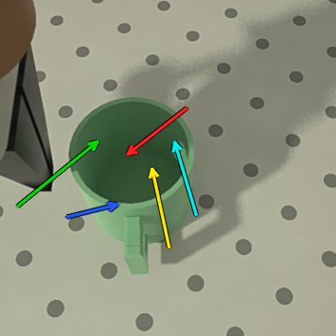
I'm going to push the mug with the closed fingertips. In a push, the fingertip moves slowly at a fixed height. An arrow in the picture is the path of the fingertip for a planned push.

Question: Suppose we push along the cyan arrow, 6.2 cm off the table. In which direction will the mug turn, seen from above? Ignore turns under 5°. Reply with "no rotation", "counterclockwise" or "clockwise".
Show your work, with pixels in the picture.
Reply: The push goes from (196, 214) to (174, 142).
In the picture, it goes mostly up.
The center of mass is at (137, 186). Projected to the push's height, it's at (134, 171).
The push's line passes right of the center of mass.
Pushing up, right of the center of mass, turns it counterclockwise.
Answer: counterclockwise
